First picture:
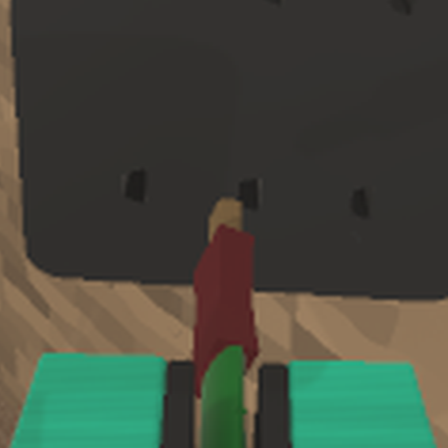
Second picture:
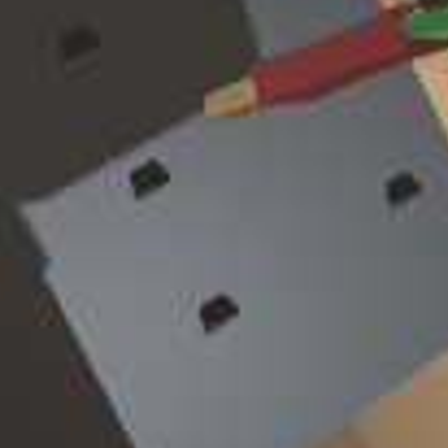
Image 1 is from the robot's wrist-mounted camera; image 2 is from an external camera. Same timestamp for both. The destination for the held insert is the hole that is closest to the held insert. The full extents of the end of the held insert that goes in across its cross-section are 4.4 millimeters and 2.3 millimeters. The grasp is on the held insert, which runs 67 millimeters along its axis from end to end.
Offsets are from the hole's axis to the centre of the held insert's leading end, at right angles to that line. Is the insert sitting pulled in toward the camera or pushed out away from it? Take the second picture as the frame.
Pushed out away from the camera, 2.9 mm.

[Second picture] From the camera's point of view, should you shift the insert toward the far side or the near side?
The near side

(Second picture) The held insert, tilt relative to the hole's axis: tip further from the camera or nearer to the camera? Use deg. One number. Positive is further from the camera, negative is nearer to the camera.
-4

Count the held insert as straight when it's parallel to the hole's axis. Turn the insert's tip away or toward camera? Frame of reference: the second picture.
away

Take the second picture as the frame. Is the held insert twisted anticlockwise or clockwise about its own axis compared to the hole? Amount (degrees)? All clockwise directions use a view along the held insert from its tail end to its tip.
19° clockwise

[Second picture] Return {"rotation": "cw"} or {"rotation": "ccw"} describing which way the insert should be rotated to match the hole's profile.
{"rotation": "ccw"}

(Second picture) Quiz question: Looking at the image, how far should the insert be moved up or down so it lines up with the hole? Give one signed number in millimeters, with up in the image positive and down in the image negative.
-3.6 mm

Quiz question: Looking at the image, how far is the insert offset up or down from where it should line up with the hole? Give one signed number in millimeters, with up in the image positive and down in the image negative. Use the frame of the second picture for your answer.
+3.6 mm
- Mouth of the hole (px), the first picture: [249, 194]
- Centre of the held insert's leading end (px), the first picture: [223, 213]
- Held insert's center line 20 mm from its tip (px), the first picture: [222, 331]
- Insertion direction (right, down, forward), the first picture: [0.00, -0.57, 0.82]
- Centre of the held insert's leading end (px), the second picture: [220, 106]
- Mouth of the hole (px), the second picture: [148, 178]
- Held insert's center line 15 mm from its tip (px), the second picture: [340, 59]
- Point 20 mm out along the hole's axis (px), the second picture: [289, 127]
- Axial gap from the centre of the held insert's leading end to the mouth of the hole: 9.2 mm
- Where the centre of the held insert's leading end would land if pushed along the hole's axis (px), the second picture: [158, 130]
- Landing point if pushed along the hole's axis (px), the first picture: [224, 167]
